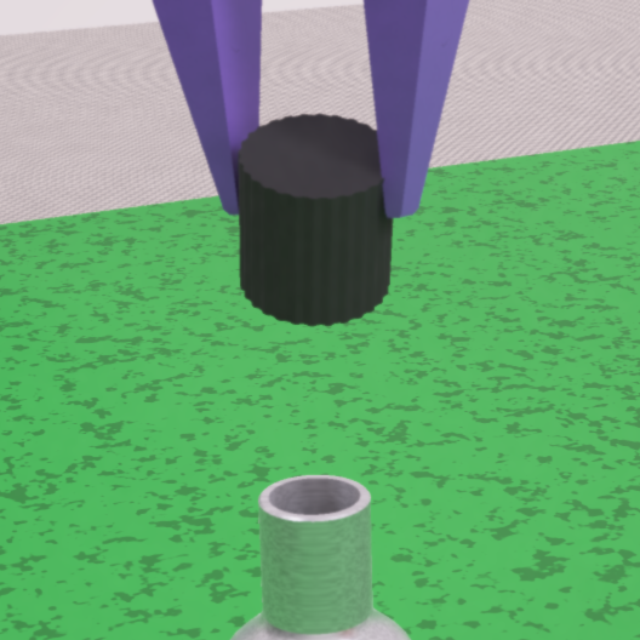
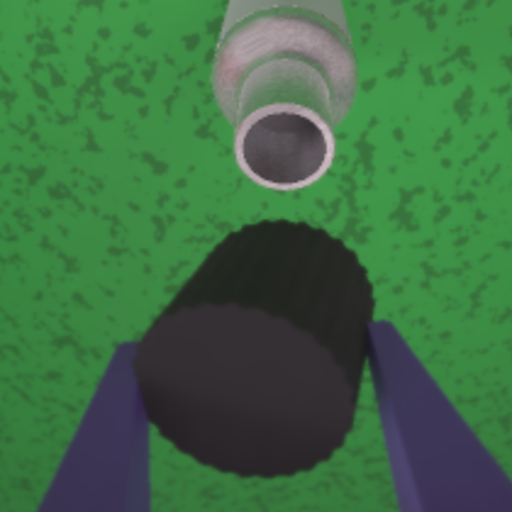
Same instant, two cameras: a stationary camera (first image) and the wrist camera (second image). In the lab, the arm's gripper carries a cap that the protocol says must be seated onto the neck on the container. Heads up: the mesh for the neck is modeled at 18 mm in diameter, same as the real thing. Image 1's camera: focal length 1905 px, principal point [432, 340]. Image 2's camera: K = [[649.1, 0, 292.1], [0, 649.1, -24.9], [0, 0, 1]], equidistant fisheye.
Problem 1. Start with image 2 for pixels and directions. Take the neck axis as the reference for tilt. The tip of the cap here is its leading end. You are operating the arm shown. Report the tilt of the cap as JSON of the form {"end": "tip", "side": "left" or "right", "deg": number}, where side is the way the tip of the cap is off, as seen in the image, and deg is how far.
{"end": "tip", "side": "right", "deg": 12}
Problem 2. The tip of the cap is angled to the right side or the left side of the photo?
It is angled to the right side.
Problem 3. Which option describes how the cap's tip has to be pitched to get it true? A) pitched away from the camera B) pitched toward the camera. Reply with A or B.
B
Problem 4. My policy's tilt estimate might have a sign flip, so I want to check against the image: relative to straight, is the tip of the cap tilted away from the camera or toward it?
The tip is tilted away from the camera.
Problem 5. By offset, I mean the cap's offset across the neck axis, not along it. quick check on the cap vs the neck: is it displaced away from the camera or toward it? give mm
away from the camera, 2.4 mm
